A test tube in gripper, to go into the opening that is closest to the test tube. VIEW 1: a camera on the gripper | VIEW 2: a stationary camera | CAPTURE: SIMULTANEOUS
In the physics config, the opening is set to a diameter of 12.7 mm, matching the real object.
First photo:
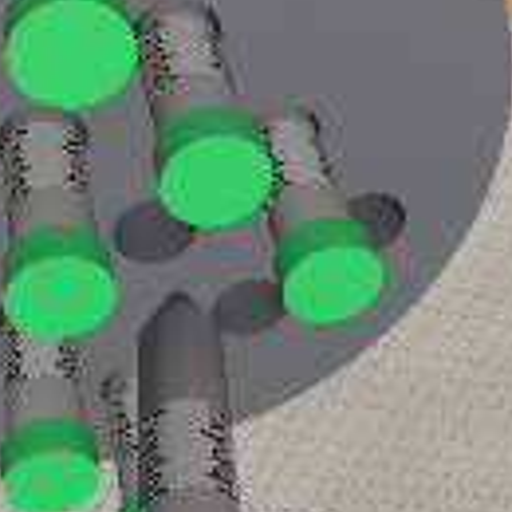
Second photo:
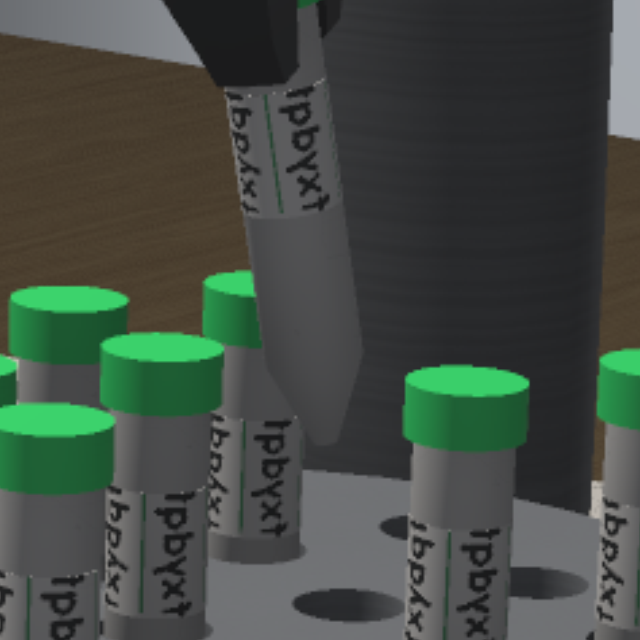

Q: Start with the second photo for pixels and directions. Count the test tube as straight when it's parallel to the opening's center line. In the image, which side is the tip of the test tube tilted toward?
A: Right
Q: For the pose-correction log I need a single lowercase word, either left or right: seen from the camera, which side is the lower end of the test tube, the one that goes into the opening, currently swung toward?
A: right
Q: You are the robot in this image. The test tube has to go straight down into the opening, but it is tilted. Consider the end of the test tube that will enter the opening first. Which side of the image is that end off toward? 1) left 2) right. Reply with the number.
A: 2
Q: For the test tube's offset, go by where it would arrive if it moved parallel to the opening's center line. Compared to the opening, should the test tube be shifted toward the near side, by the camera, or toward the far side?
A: Toward the near side, 1.3 mm.
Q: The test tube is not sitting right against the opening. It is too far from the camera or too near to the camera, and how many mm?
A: Too far from the camera, by 1.3 mm.
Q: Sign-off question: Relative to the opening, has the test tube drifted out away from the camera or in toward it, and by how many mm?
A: Out away from the camera, 1.3 mm
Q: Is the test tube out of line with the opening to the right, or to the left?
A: left
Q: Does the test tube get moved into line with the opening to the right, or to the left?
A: right
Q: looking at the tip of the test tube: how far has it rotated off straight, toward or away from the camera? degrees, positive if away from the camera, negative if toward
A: +5°
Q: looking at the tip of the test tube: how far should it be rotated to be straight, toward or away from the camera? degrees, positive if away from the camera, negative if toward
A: -5°
